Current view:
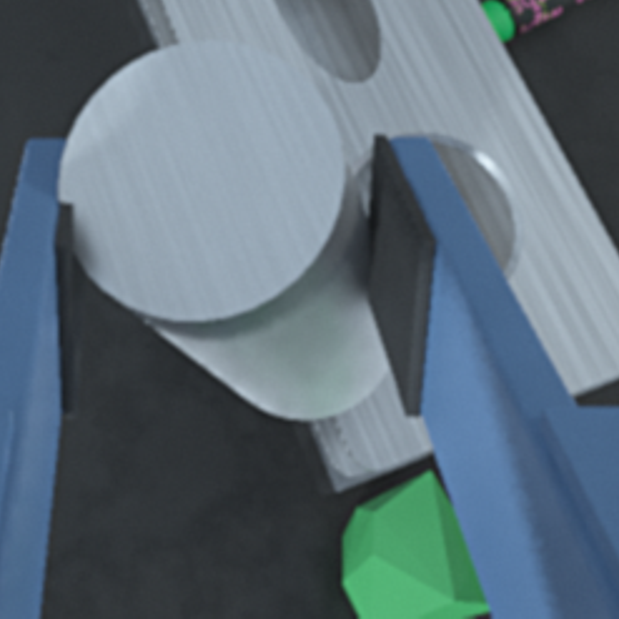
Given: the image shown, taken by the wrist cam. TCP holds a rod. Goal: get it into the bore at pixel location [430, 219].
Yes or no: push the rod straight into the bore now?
No. Tilt the rod's tail end 15° right and 2° down in the image, pivoting on its bottom. Shift the rod 26 mm right and 20 mm up in the image. Then push it straight in.
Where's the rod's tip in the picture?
(302, 320)
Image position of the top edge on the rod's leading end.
(296, 229)
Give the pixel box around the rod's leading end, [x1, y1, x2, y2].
[210, 228, 398, 419]
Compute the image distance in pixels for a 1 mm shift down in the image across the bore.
5.4
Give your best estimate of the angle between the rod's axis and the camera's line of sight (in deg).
14°
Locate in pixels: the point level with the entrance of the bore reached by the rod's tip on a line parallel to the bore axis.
(293, 333)
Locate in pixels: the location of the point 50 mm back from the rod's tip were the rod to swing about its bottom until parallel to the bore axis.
(353, 248)
